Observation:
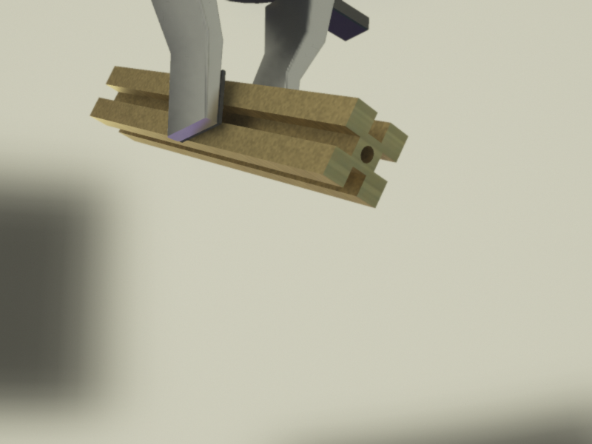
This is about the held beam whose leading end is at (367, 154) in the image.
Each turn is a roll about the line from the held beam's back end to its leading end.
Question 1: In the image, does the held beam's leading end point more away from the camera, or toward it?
Toward

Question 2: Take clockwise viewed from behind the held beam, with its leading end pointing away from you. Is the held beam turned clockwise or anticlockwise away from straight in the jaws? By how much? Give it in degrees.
Anticlockwise, 7°

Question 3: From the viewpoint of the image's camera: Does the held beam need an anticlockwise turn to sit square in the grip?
Yes

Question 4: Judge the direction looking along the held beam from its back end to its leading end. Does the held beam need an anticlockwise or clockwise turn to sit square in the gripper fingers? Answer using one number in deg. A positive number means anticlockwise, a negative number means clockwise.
-7
